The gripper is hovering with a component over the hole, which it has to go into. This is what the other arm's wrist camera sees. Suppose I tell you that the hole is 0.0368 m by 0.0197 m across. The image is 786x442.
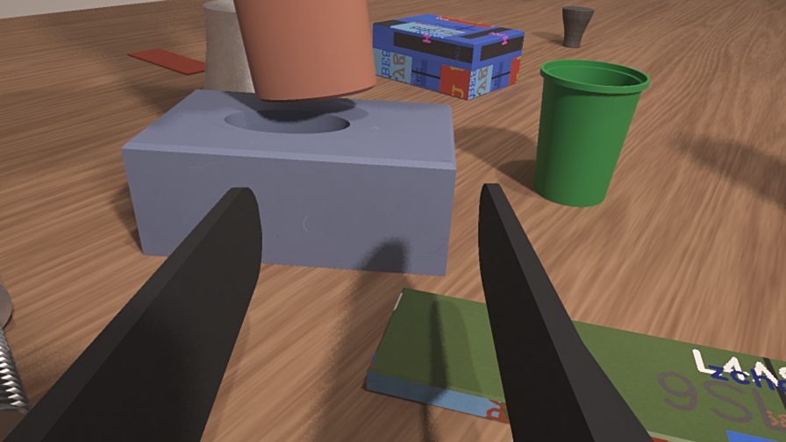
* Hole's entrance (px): (287, 121)
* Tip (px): (316, 92)
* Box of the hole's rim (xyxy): [224, 110, 349, 133]
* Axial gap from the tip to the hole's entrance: 0.0066 m

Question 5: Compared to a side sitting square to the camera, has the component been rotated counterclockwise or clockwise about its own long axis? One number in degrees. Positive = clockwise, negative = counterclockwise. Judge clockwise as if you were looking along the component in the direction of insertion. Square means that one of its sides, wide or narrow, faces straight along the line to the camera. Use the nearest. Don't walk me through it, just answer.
13

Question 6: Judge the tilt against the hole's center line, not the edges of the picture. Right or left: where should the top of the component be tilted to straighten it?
right

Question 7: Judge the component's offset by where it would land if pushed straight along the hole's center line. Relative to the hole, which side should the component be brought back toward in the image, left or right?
Left

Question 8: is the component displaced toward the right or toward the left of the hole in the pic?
toward the right

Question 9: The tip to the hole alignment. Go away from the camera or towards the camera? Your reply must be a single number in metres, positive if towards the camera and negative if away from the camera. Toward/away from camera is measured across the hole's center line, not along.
0.0062

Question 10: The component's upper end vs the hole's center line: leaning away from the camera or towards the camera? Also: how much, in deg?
Away, 2 degrees

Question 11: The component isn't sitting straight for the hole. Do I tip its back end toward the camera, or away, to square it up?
Toward
